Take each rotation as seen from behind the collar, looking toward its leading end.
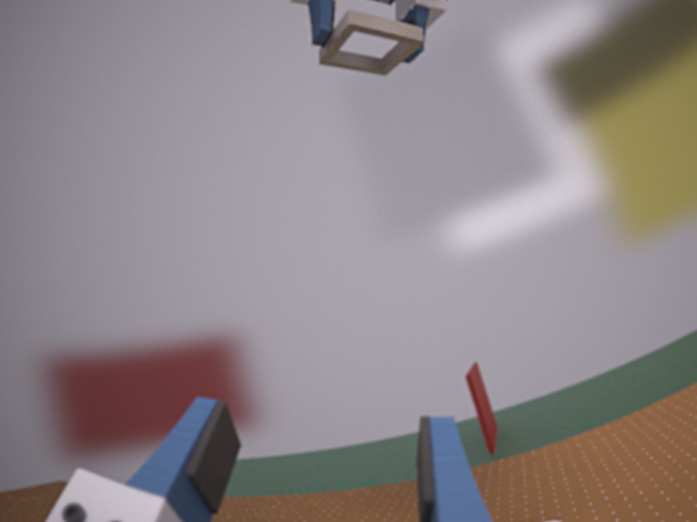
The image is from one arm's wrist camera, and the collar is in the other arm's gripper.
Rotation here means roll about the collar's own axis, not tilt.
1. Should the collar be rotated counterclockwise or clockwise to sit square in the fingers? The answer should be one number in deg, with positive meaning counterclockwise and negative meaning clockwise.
-4
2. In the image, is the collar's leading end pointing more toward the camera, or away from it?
Toward
